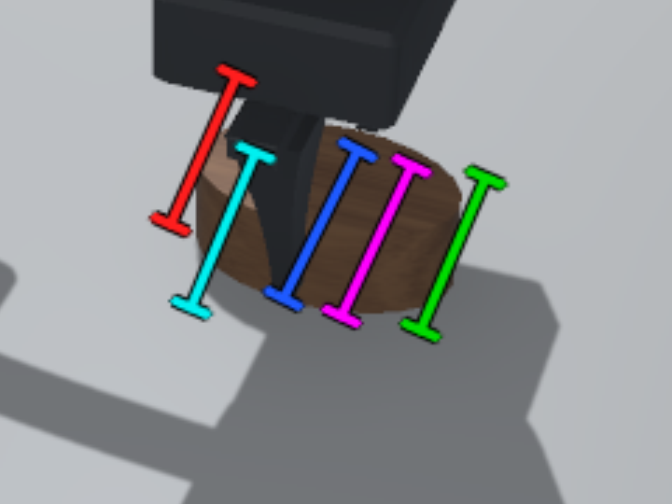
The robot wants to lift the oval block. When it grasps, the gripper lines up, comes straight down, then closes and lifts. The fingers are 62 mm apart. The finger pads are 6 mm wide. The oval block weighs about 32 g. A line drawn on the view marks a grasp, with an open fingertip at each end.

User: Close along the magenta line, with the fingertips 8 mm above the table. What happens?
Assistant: It's held firmly, and lifts cleanly.
